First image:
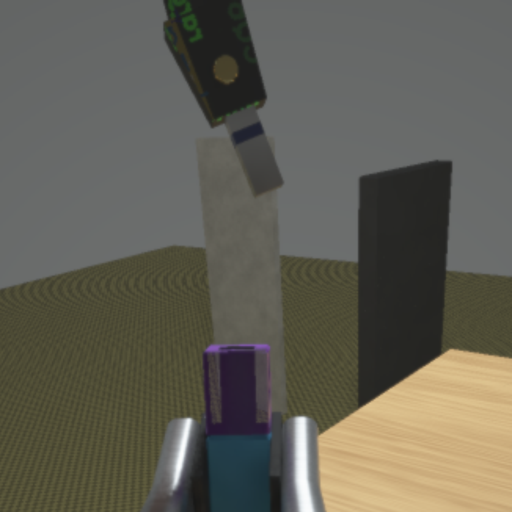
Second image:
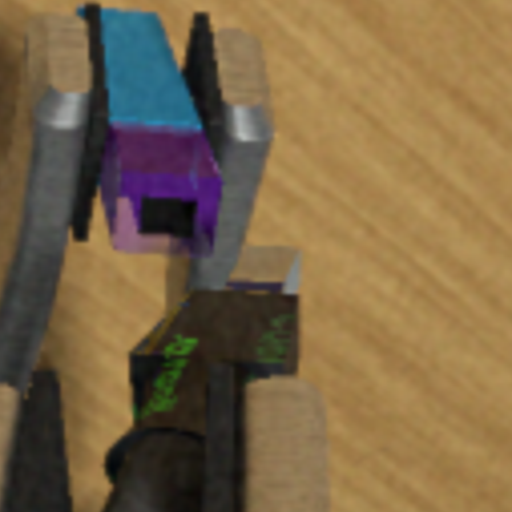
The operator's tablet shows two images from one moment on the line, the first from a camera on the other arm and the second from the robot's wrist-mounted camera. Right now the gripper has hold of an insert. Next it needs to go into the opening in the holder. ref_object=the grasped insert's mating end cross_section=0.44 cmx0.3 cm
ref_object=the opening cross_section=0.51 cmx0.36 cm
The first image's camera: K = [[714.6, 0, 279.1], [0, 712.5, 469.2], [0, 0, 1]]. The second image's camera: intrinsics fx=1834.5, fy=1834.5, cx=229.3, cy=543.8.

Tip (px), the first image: (269, 191)
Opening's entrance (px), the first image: (237, 347)
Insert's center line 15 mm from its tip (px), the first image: (228, 87)
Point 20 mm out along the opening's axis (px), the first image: (231, 204)
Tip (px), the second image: (274, 262)
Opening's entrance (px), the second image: (167, 217)
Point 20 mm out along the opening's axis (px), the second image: (199, 318)
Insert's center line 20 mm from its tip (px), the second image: (221, 371)
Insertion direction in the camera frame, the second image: [-0.16, -0.57, 0.81]
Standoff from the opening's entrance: 22.1 mm
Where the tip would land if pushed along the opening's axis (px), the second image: (231, 155)
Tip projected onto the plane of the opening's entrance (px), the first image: (272, 342)

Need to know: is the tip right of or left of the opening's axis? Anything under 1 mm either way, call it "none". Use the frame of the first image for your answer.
Right

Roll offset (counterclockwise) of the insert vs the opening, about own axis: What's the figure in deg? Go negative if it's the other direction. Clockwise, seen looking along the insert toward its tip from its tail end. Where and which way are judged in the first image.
10

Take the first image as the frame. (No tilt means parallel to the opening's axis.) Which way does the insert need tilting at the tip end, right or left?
Left

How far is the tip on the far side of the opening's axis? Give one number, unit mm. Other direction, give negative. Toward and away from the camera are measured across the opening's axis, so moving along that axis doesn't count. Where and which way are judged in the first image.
6.2

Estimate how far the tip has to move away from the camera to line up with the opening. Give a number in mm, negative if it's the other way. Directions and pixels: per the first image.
-6.2

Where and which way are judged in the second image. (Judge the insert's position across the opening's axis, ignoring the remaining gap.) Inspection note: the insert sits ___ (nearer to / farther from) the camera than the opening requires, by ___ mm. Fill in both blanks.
Nearer to, 3.6 mm

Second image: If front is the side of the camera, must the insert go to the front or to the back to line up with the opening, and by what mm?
To the back, 3.6 mm.

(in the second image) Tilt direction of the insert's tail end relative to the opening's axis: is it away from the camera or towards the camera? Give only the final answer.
Towards

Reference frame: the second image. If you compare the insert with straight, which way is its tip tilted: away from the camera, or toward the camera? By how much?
Away from the camera, 10 degrees
